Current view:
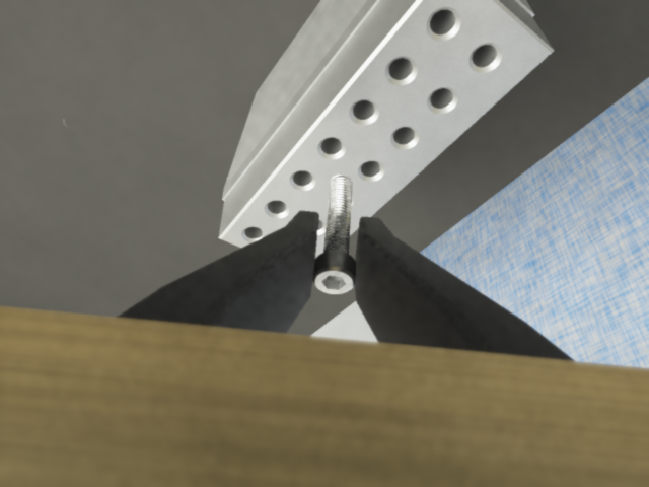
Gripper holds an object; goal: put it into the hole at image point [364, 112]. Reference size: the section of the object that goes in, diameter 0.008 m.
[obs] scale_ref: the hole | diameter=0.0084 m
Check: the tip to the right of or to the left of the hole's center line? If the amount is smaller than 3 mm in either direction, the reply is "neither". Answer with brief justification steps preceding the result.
Tip at (341, 182), hole at (364, 112)
Gap along the axis ≈ 27.7 mm
Pushed straight in, it lands at (338, 134)
Its miss has a component of 28.3 px to the left
Scale that way ≈ 2.67 px/mm
Offset = 28.3 / 2.67 = 10.6 mm
Answer: left
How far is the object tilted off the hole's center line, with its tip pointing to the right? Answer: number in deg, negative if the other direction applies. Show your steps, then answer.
Tip at (341, 182)
30 mm back along its center line: (336, 245)
If it were straight, that would be at (345, 247)
The difference has a component of 9.0 px to the left
At about 3.25 px/mm, that's 9.0 / 3.25 = 2.8 mm
Its tail end leans asin(2.8 / 30) = 5° that way, so its tip points to the right
Answer: +5
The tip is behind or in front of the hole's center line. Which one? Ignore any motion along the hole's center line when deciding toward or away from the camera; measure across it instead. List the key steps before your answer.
Tip at (341, 182), hole at (364, 112)
Gap along the axis ≈ 27.7 mm
Pushed straight in, it lands at (338, 134)
Its miss has a component of 18.8 px away from the viewer
Scale that way ≈ 2.23 px/mm
Offset = 18.8 / 2.23 = 8.4 mm
Answer: behind
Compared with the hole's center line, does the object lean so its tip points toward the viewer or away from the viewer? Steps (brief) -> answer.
If it were straight, the object would be seen about 41° from end-on
It's seen about 40° from end-on
Its tail end leans 41 - 40 = 1° toward the viewer, so its tip points away from the viewer
Answer: away
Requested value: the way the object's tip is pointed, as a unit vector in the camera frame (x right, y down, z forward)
[0.07, -0.73, 0.68]
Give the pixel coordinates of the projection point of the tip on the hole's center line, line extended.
(370, 160)
